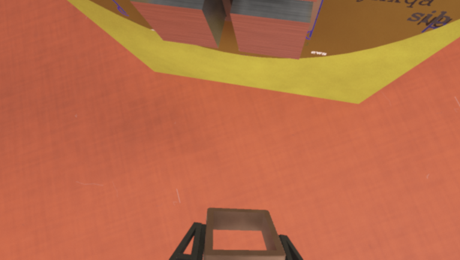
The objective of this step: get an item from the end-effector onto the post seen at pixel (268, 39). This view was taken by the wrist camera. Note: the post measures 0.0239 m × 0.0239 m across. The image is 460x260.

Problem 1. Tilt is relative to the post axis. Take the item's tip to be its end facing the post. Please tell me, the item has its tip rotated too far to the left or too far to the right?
Too far to the left.
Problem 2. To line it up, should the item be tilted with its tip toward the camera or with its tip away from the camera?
Tilt it 20.1° with its tip away from the camera.
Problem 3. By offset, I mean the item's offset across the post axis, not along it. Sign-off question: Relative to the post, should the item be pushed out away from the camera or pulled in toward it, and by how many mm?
In toward the camera, 33.0 mm
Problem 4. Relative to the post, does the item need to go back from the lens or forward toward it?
Forward toward the lens, 33.0 mm.
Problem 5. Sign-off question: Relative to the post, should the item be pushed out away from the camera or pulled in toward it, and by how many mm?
In toward the camera, 33.0 mm
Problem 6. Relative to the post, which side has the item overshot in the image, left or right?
Right
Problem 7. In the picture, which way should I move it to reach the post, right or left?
left
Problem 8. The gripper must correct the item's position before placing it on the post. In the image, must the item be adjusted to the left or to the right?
To the left
